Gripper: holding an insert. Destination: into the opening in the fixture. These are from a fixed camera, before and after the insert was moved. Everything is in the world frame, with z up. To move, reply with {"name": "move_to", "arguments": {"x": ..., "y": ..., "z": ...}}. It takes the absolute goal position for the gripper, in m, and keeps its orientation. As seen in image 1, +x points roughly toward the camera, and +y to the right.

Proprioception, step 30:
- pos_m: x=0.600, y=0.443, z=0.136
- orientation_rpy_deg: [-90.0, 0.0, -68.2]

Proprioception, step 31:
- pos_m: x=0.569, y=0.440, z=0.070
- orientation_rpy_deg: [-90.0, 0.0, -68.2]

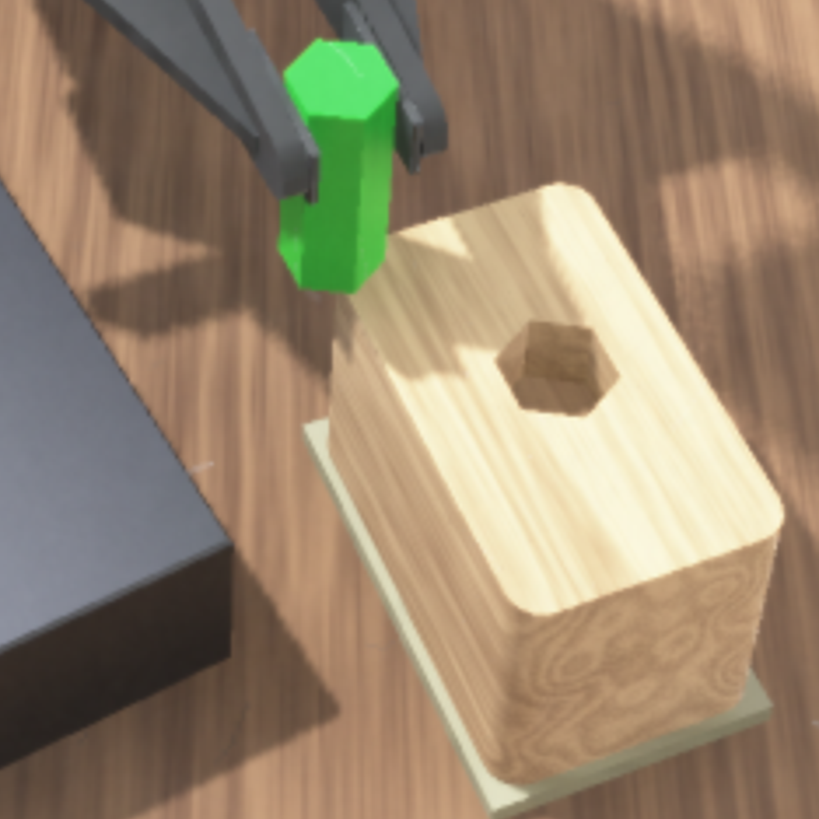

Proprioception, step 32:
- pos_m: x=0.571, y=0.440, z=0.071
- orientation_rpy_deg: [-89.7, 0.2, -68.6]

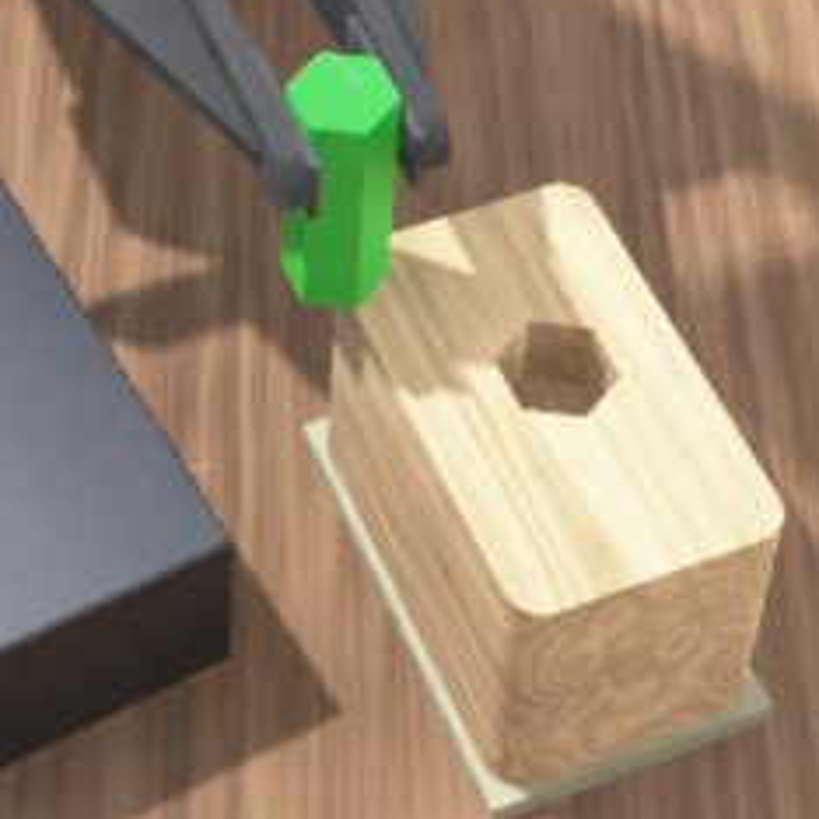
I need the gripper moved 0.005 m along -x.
{"name": "move_to", "arguments": {"x": 0.566, "y": 0.440, "z": 0.071}}
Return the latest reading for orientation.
[-89.7, 0.2, -68.6]
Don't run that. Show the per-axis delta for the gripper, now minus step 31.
x=0.002, y=0.000, z=0.001
